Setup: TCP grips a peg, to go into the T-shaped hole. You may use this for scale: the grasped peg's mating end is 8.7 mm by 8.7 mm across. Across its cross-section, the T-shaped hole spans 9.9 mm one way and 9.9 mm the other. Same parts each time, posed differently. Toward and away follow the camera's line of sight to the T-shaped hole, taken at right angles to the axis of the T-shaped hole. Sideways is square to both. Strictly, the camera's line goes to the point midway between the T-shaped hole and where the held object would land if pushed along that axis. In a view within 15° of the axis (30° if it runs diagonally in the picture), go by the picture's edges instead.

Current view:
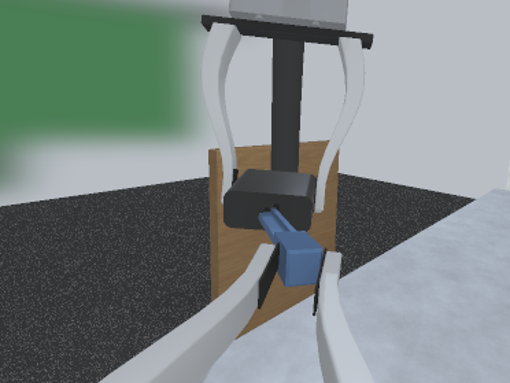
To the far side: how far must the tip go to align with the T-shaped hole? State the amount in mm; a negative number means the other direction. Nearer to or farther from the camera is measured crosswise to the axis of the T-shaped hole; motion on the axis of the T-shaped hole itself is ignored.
-1.4
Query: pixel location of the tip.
[266, 215]
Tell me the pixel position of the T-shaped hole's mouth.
[269, 212]
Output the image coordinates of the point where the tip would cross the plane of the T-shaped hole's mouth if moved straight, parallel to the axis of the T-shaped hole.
[267, 213]

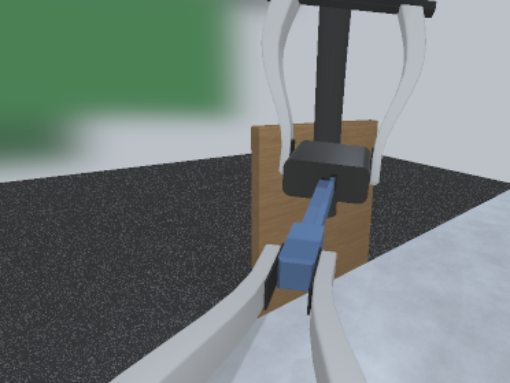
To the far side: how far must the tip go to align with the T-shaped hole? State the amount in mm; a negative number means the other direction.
0.0
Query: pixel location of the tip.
[326, 183]
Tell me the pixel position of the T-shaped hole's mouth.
[327, 182]
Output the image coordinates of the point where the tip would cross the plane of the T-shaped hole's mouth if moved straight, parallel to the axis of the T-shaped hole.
[327, 182]

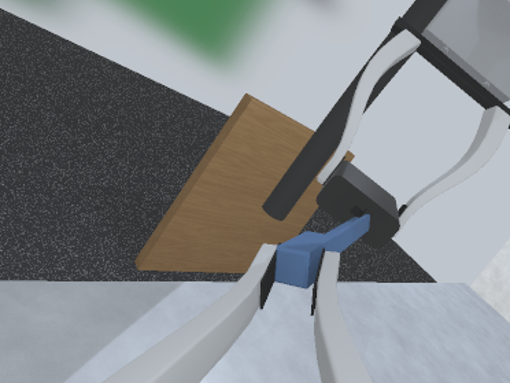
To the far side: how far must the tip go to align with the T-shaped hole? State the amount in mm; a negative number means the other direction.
-2.0
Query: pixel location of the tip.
[362, 221]
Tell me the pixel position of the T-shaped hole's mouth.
[359, 213]
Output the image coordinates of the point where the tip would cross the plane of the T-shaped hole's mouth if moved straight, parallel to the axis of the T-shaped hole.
[362, 217]

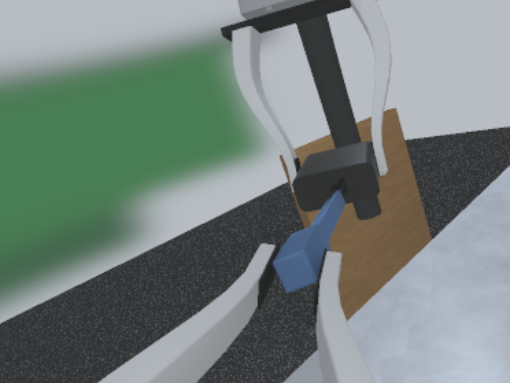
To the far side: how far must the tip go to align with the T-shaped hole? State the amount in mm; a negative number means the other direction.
-4.4
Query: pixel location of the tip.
[335, 199]
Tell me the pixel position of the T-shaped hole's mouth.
[337, 187]
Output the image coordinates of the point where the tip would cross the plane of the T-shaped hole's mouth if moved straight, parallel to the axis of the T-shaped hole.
[336, 194]

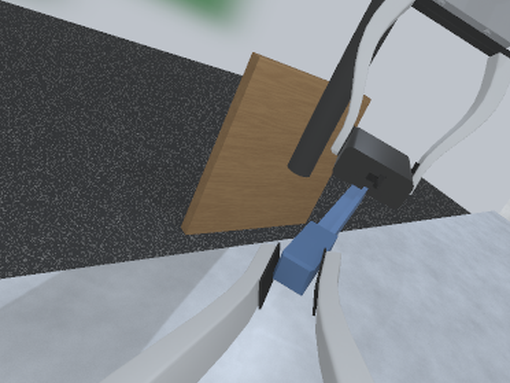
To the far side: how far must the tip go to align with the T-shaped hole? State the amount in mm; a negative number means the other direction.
1.8
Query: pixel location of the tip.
[357, 191]
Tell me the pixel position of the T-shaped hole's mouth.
[374, 179]
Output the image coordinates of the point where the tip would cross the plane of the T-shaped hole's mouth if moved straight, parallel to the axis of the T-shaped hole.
[360, 175]

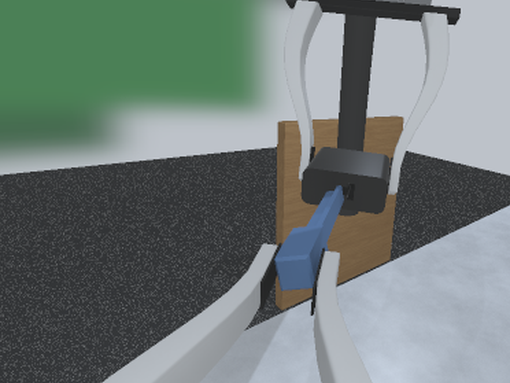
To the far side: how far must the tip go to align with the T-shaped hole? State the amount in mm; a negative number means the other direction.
-2.1
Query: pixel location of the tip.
[335, 193]
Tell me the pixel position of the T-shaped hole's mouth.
[345, 191]
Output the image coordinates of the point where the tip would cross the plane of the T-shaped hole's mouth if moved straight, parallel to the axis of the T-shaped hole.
[336, 191]

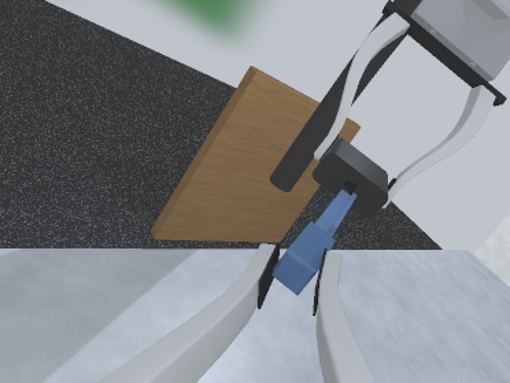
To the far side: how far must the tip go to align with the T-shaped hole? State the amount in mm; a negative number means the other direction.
4.0
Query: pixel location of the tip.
[346, 196]
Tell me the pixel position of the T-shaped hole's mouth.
[351, 187]
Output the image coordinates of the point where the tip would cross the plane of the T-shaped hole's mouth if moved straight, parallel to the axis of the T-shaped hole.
[350, 181]

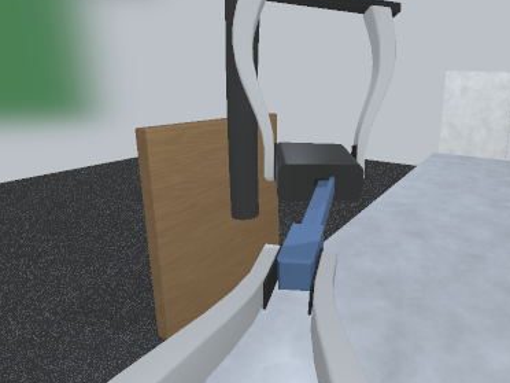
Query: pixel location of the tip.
[326, 183]
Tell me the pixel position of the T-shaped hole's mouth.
[323, 183]
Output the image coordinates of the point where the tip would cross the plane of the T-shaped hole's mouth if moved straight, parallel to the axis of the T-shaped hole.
[325, 181]
